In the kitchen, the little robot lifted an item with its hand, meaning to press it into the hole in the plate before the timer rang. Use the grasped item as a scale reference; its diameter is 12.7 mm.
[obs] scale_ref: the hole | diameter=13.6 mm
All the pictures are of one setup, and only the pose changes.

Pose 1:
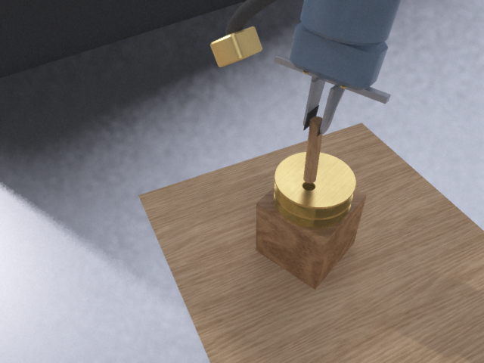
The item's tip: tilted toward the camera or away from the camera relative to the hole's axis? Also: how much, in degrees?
0°
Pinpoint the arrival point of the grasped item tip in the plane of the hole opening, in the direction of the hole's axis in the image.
[308, 186]
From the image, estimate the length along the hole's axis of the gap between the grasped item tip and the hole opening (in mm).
9 mm

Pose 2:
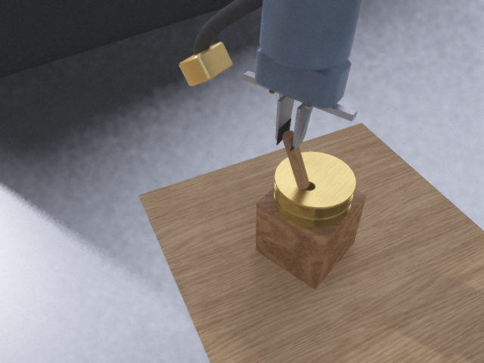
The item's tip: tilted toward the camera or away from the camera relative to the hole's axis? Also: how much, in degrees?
Away, 9°
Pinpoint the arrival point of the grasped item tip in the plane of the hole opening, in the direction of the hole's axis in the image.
[303, 187]
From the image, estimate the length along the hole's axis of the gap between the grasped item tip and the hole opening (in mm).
3 mm

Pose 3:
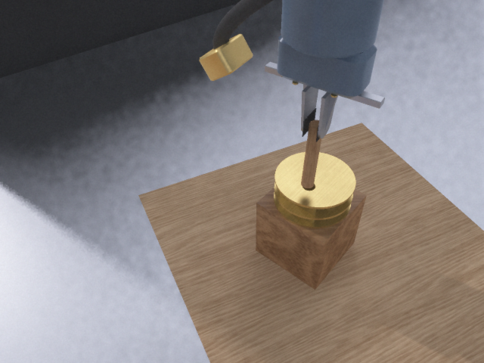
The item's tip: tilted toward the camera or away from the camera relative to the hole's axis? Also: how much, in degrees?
Toward, 2°
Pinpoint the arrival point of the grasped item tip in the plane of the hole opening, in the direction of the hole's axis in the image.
[306, 192]
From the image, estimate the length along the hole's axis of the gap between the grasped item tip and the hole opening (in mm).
11 mm

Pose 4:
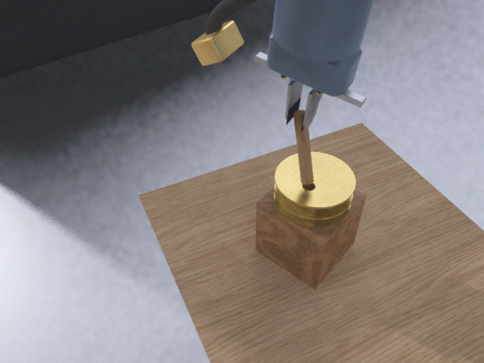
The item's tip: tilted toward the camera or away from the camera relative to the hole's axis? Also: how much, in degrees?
Toward, 17°
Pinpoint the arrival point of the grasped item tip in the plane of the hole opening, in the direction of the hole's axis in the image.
[306, 188]
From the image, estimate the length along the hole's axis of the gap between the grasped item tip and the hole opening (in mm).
9 mm

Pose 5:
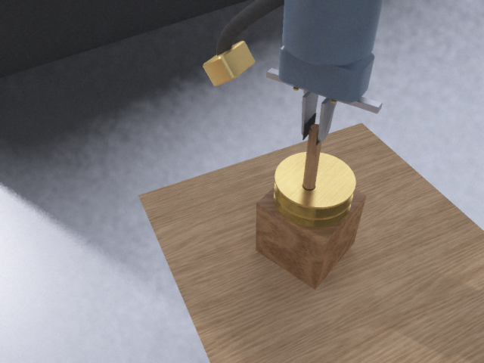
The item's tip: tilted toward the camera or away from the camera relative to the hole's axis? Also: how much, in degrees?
0°
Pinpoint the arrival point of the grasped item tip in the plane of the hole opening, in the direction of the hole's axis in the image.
[308, 186]
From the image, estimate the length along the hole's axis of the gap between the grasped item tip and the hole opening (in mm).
1 mm

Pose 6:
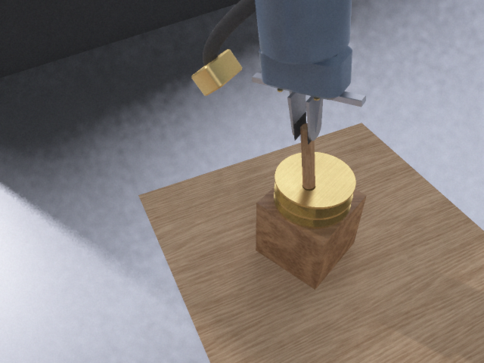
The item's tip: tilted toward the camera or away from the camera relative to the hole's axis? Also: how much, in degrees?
0°
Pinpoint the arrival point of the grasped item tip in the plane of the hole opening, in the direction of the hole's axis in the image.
[308, 186]
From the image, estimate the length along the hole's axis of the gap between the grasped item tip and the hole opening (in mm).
1 mm

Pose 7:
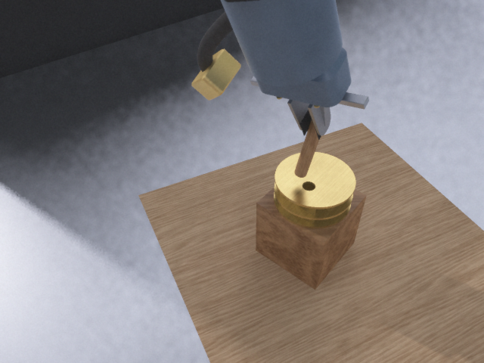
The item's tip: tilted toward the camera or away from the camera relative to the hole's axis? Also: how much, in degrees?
Away, 4°
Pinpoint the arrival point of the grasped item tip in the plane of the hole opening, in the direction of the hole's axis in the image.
[299, 182]
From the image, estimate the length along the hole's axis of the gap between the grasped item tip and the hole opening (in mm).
12 mm

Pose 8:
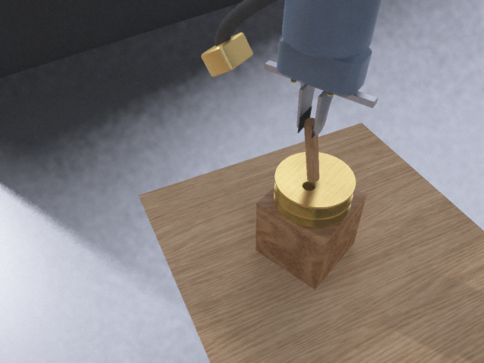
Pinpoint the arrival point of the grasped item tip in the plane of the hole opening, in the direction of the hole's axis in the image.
[312, 180]
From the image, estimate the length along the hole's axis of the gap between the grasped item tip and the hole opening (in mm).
3 mm
